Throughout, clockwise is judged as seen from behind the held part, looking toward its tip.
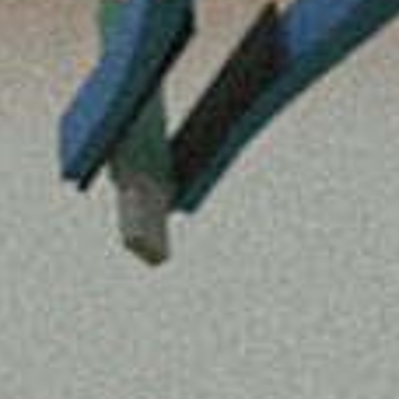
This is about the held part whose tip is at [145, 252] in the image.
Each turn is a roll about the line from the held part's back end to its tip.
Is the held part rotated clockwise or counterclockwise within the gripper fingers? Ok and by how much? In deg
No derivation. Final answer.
counterclockwise, 25°
